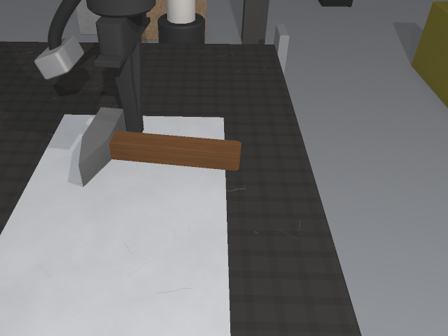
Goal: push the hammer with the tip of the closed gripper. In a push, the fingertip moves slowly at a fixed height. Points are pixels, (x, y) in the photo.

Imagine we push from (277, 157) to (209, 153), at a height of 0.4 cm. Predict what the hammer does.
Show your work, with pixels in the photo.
In the photo, it goes mostly left.
The center of mass is at (107, 140). Projected to the push's height, it's at (108, 147).
The push's line passes through the center of mass.
Pushing left, through the center of mass, slides it with almost no turn.
Answer: It slides along with almost no turn.
